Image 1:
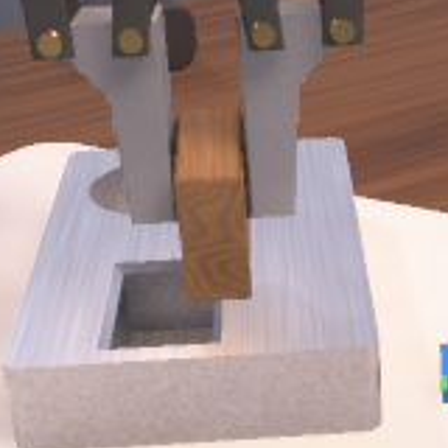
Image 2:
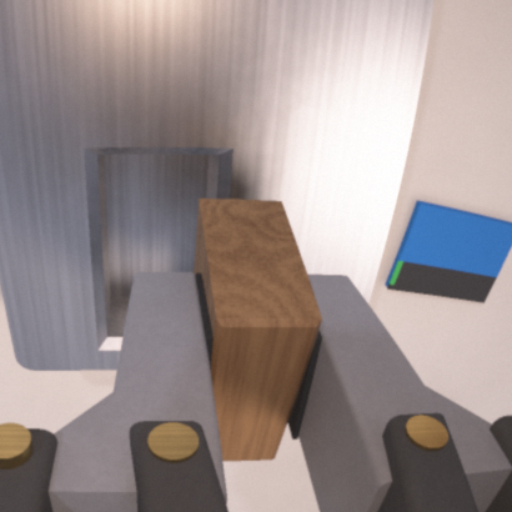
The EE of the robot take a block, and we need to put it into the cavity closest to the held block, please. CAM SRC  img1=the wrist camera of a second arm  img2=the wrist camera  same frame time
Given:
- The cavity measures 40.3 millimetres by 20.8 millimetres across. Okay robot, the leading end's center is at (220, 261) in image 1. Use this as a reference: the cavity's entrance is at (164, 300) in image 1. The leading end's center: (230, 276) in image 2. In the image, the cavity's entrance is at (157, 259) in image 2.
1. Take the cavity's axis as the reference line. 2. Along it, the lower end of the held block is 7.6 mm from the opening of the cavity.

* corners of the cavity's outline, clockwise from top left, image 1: (122, 265), (215, 260), (211, 339), (107, 345)
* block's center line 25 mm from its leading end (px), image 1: (209, 154)
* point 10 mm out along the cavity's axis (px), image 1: (159, 257)
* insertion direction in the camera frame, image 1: [0.03, 0.87, 0.49]
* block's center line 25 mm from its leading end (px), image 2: (249, 389)
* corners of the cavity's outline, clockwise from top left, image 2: (96, 158), (220, 159), (206, 342), (107, 343)
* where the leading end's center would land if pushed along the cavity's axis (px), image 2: (224, 254)
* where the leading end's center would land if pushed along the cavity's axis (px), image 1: (223, 294)

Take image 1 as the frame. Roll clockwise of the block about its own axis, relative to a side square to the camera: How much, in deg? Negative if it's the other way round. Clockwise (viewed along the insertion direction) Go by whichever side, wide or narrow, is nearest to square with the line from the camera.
3.1

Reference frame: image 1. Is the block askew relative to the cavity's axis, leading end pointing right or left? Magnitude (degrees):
right, 0.5 deg

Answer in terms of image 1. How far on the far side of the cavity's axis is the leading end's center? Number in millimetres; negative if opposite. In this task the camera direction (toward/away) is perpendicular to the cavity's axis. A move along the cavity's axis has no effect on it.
0.4

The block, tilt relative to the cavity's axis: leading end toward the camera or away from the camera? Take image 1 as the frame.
away

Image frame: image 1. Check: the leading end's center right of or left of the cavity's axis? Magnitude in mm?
right, 12.5 mm

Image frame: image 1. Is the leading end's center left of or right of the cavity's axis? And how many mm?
right, 12.5 mm
